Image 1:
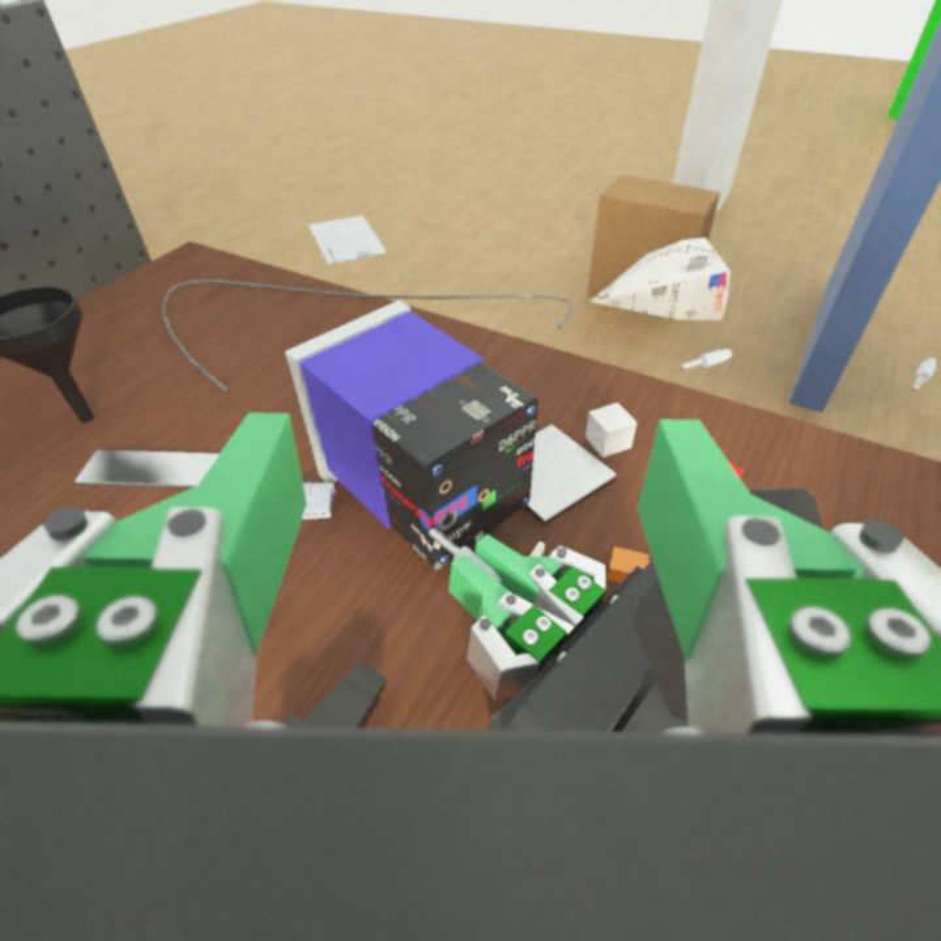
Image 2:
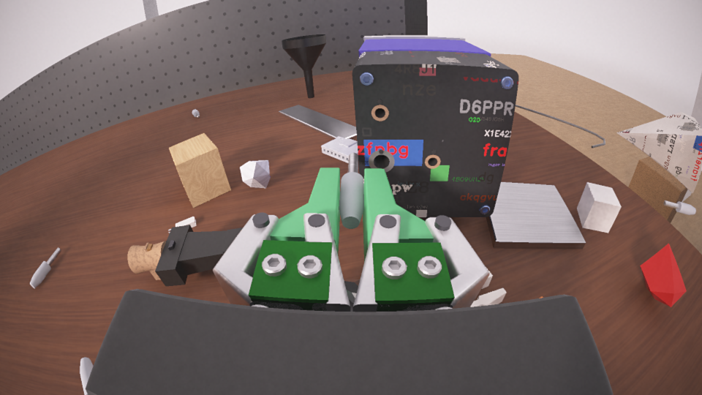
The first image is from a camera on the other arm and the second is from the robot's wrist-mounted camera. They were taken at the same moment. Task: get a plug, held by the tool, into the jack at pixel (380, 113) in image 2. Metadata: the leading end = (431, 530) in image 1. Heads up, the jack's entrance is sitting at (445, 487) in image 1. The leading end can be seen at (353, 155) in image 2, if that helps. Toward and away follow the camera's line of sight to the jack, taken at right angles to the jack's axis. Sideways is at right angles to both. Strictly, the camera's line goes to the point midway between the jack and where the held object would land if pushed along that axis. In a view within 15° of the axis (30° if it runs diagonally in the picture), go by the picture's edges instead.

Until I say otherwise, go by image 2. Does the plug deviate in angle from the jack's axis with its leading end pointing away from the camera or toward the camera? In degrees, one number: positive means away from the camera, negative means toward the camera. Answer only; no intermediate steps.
-3

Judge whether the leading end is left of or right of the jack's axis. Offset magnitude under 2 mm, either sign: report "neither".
Left

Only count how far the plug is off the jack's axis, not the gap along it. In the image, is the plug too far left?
Yes

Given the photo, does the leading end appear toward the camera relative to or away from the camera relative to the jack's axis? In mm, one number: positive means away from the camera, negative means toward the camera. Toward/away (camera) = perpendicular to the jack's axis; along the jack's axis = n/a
20

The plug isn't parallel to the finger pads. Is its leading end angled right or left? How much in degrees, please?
Right, 1°

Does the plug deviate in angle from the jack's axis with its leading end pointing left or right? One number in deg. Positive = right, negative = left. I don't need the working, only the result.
-5

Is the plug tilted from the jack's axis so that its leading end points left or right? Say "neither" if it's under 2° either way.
Left

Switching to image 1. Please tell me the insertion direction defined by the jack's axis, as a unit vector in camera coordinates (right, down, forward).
[-0.66, -0.52, 0.53]

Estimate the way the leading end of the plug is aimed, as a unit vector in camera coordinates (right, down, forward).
[-0.72, -0.53, 0.45]

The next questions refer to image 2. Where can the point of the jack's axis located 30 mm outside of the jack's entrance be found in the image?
(378, 145)

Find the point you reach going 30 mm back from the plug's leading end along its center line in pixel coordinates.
(351, 202)

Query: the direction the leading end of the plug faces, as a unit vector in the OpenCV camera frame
[0.03, -0.63, 0.78]

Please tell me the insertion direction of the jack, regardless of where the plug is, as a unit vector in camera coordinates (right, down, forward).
[0.11, -0.58, 0.81]

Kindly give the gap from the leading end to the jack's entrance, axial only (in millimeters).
3 mm

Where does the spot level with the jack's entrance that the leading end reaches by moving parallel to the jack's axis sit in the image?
(354, 152)

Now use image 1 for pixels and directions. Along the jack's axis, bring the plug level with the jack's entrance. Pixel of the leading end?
(427, 527)

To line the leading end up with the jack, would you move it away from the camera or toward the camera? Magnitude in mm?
Toward, 11 mm

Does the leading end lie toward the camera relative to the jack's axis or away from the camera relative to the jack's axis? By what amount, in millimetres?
Away, 11 mm

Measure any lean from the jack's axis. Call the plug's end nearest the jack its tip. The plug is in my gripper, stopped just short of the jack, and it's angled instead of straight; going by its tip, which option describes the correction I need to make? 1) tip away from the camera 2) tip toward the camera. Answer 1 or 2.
1
